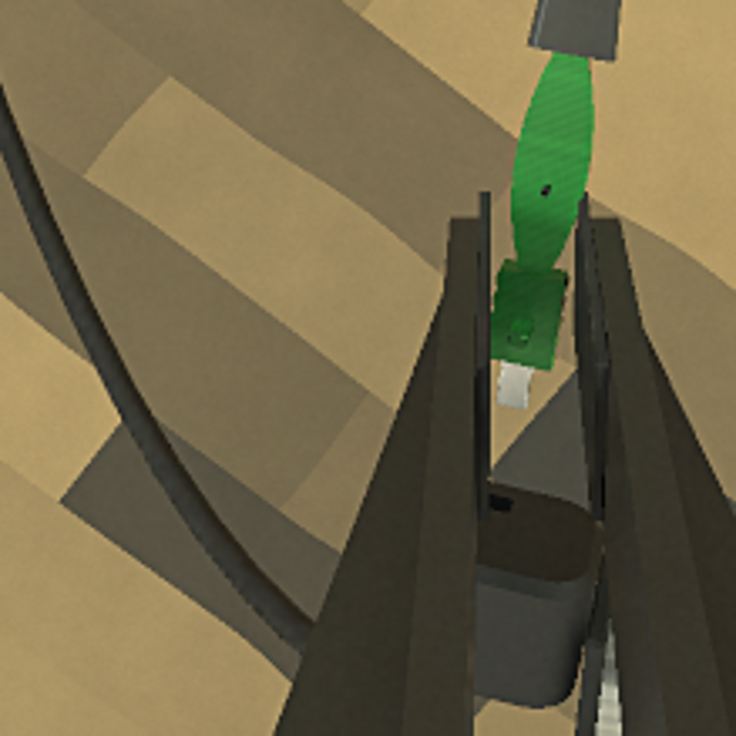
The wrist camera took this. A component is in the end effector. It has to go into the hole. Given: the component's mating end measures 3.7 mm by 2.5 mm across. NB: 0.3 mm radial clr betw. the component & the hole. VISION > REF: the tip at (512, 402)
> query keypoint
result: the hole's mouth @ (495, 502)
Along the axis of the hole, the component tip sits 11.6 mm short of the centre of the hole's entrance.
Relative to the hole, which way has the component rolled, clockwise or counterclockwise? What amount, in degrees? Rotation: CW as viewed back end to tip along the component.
Hard to tell from this view: somewhere between 30.0° clockwise and 13.0° counterclockwise. I'd look again from closer, or from another side.

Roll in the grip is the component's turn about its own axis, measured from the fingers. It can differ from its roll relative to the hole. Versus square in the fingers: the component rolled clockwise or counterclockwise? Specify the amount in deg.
Can't tell exactly from this view: probably between 21.0° clockwise and 22.0° counterclockwise. I'd look again from closer, or from another side.
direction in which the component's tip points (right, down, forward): [-0.15, 0.96, 0.23]
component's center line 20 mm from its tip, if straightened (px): (539, 250)
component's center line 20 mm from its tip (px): (538, 246)

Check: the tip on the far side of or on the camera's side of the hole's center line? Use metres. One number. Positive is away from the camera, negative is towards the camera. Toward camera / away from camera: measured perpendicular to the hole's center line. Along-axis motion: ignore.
0.0034

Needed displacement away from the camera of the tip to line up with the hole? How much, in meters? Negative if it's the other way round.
-0.0034
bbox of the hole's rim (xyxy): [475, 491, 514, 513]

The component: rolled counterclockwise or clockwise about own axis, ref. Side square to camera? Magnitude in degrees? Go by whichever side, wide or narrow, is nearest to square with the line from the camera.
Can't tell exactly from this view: probably between 25.0° clockwise and 18.0° counterclockwise. A closer look or another angle would help.

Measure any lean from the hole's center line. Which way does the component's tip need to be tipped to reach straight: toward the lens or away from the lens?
Away from the lens, by 3.7°.

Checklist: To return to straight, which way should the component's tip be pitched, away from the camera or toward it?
The tip should be pitched 3.7° away from the camera.
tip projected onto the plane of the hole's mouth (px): (496, 485)
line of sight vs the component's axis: 63.6°
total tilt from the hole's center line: 3.8°
